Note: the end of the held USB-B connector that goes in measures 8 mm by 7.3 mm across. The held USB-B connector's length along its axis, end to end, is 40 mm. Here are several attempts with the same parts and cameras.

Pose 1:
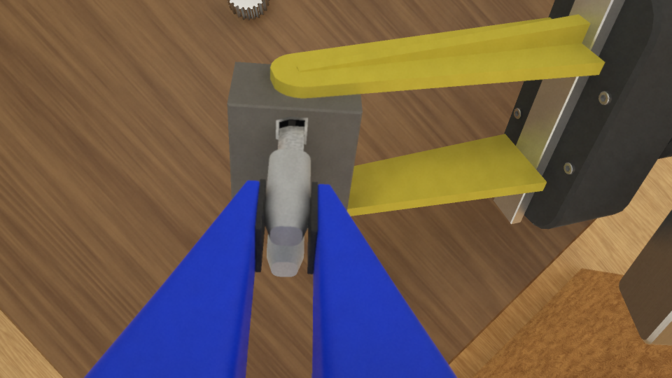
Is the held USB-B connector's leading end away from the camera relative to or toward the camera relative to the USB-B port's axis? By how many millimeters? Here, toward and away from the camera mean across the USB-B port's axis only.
0 mm
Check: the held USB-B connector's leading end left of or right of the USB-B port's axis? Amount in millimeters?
0 mm
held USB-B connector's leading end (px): (291, 136)
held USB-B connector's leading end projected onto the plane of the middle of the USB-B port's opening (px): (291, 130)
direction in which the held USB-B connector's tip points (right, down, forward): [-0.03, -0.69, 0.72]

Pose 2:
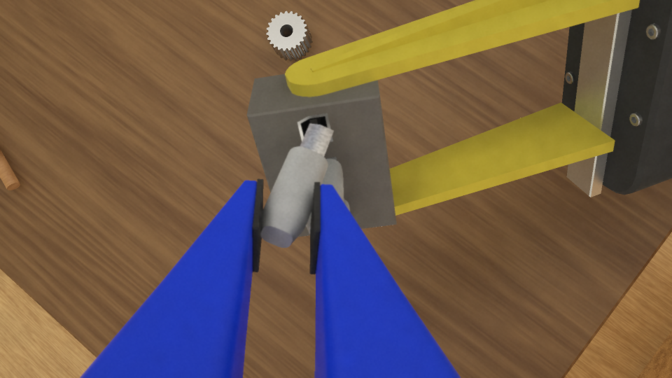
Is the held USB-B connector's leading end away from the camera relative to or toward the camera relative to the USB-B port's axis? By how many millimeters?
toward, 1 mm
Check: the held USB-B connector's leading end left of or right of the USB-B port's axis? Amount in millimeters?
right, 1 mm
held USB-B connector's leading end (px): (318, 134)
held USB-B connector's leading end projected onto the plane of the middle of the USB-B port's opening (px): (318, 128)
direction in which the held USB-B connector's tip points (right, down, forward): [0.24, -0.71, 0.66]

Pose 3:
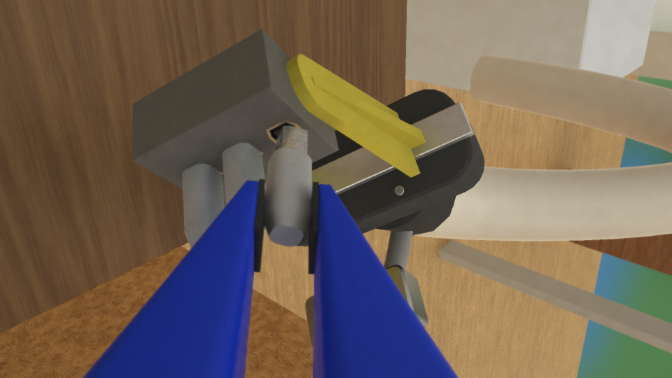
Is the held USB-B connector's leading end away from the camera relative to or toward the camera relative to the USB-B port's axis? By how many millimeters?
toward, 2 mm
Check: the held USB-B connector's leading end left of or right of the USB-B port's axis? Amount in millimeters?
right, 2 mm
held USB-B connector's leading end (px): (291, 136)
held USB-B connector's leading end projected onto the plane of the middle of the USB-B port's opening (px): (289, 126)
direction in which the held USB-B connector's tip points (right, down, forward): [-0.03, -0.69, 0.72]

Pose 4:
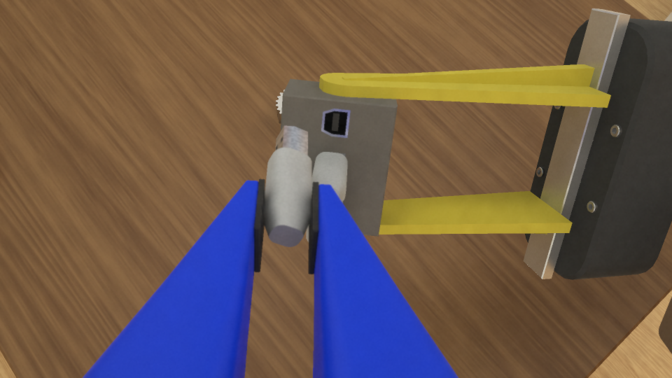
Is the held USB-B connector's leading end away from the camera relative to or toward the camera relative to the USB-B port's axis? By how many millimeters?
toward, 2 mm
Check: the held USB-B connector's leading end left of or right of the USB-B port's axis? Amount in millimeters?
left, 13 mm
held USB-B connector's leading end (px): (291, 136)
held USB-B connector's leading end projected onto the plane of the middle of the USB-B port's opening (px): (300, 109)
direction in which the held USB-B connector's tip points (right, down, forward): [-0.03, -0.69, 0.72]

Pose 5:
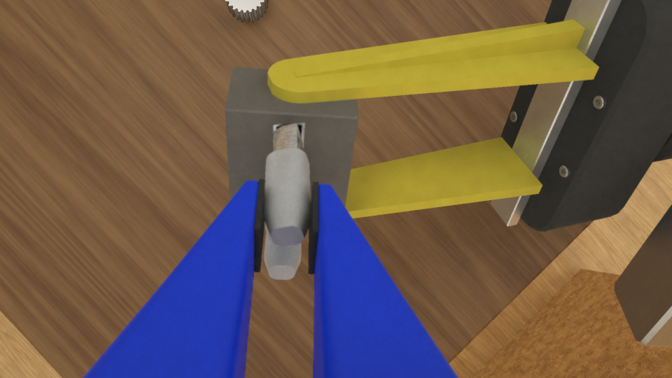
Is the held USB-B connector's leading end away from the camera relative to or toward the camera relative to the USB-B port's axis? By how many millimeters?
toward, 3 mm
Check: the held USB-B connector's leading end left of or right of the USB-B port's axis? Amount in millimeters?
0 mm
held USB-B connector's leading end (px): (288, 135)
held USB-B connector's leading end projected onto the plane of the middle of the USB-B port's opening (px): (288, 128)
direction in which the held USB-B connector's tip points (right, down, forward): [-0.06, -0.70, 0.71]

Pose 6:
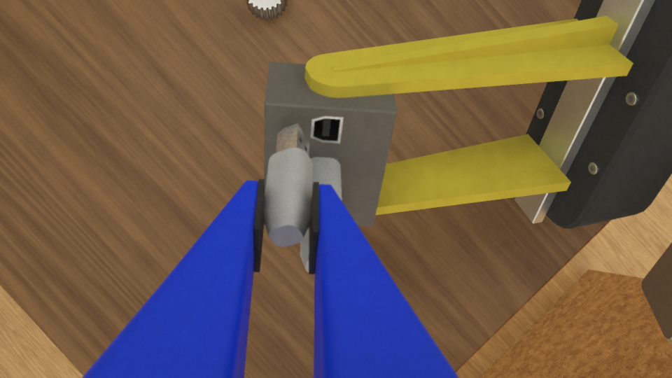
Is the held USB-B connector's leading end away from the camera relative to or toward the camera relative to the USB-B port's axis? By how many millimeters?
toward, 1 mm
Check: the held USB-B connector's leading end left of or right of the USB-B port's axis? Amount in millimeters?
left, 10 mm
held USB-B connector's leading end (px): (292, 136)
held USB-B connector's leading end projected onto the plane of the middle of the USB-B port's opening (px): (293, 126)
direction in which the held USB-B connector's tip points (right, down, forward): [-0.01, -0.69, 0.72]
